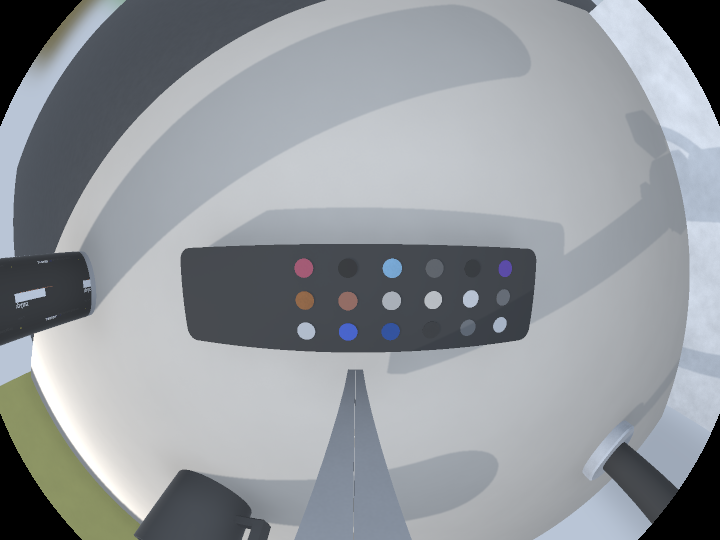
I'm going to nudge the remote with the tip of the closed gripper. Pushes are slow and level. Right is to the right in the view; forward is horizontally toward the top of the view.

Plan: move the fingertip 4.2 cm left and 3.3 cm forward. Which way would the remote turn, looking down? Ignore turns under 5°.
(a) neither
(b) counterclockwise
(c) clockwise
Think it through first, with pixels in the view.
The push goes from (355, 383) to (256, 311).
In the view, it goes mostly left.
The center of mass is at (358, 296).
The push's line passes below the center of mass.
Pushing left, below the center of mass, turns it clockwise.
Answer: c
